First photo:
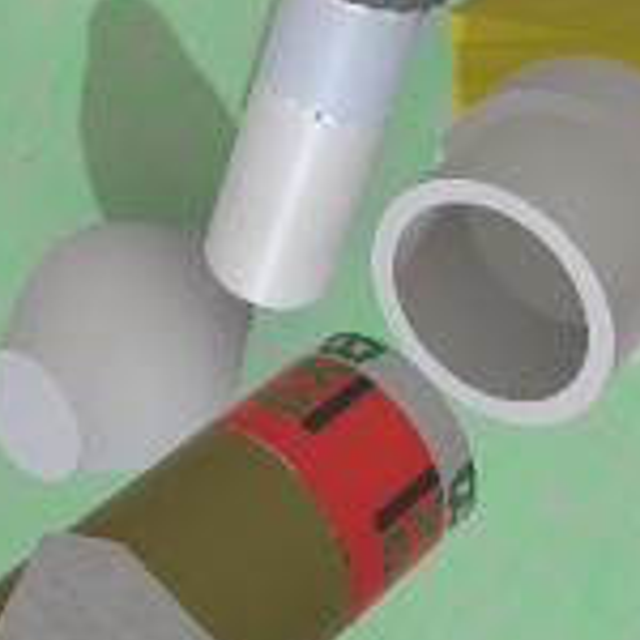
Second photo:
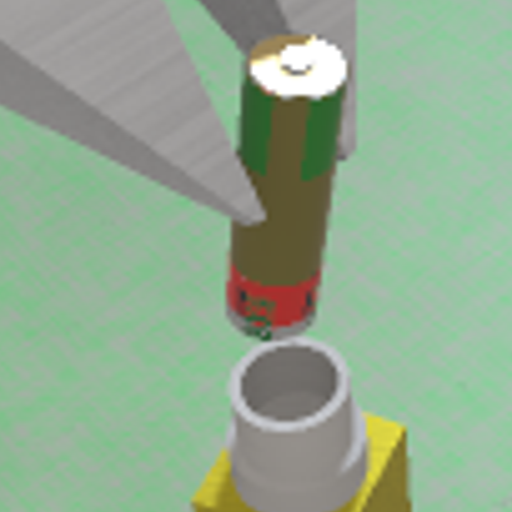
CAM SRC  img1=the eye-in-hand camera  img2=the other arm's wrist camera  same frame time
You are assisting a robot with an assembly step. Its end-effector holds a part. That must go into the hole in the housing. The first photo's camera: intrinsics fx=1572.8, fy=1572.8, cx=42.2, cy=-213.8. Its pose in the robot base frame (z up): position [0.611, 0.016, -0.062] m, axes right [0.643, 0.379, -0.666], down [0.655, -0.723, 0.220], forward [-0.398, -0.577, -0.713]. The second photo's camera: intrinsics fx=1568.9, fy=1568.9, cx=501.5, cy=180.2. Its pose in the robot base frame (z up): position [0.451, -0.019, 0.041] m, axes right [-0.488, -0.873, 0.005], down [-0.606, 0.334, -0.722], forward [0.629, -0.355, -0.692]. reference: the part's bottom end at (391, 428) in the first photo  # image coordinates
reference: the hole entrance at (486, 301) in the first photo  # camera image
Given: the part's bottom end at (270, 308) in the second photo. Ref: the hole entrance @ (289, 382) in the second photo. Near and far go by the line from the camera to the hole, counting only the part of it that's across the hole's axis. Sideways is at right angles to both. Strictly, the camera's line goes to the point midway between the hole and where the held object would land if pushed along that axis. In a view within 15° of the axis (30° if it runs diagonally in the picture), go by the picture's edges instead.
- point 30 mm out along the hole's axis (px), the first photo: (265, 517)
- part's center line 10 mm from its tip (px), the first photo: (293, 508)
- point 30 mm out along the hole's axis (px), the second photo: (272, 257)
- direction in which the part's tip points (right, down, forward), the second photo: [-0.17, 0.72, 0.67]
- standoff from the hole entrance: 17.4 mm
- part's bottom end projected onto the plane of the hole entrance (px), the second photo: (281, 378)
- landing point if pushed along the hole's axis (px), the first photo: (507, 311)
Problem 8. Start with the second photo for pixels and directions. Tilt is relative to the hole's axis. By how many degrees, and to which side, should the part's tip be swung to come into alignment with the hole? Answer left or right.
9 degrees, right
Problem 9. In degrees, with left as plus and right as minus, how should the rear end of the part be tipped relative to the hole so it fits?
+9°
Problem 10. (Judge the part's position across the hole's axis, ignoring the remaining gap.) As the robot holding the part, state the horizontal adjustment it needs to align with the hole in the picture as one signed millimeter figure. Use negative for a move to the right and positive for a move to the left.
-1.3 mm
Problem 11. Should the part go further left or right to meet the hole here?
right
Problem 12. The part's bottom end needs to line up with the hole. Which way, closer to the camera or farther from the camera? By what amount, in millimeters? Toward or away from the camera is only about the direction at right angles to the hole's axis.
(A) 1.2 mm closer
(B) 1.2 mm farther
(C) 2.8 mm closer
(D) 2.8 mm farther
A
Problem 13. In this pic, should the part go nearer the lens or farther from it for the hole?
Nearer
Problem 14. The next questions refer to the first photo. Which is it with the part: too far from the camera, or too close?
Too close to the camera, 0.9 mm.
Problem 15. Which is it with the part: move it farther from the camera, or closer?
Move it farther from the camera, 0.9 mm.
